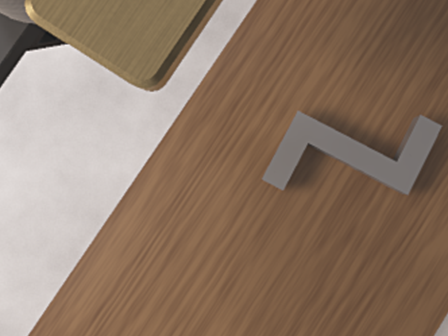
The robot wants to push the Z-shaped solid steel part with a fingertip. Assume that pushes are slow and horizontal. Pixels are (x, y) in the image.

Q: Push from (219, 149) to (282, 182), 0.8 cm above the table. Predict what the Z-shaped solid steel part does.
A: It slides, and turns counterclockwise by about 10° (seen from above).
